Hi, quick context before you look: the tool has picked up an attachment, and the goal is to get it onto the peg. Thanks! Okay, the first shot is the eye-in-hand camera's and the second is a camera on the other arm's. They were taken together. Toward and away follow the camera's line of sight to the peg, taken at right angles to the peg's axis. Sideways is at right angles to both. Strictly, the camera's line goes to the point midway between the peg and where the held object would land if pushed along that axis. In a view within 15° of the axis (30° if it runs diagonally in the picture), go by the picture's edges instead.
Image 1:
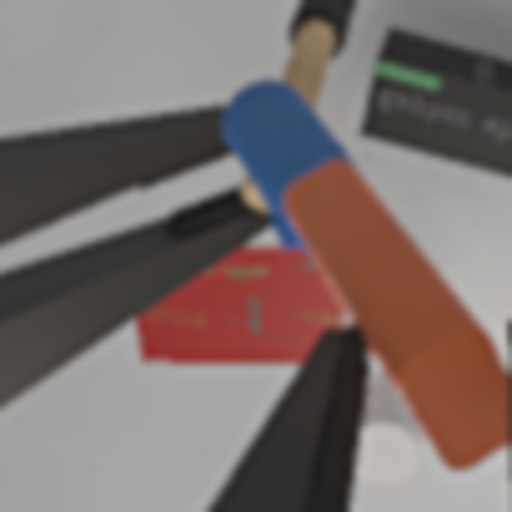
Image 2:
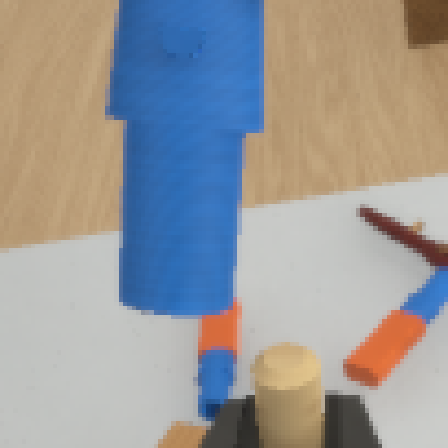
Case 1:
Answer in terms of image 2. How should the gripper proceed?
Tilt the attachment's tail end 12 deg left and 23 deg toward the camera, pivoting on its leading end. Move the attachment 0.0121 m right and 0.0095 m toward the camera. Then guide it straight on.
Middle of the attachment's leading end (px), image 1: (265, 120)
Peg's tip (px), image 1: (264, 193)
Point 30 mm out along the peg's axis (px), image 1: (230, 294)
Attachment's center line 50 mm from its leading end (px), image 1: (374, 272)
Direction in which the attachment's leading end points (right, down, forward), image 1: [-0.45, -0.47, 0.76]
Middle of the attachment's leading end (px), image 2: (176, 302)
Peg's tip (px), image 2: (284, 356)
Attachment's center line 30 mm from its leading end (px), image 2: (189, 49)
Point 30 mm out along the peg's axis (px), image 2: (261, 126)
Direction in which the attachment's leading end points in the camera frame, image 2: [-0.10, 0.96, 0.26]
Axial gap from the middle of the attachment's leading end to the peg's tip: 0.0030 m
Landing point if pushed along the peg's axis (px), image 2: (179, 322)
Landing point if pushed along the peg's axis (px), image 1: (268, 111)
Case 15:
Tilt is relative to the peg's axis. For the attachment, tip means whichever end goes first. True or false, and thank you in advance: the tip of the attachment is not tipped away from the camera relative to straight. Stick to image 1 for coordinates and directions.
False
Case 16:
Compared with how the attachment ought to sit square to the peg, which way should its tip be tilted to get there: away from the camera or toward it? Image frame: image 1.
Toward it
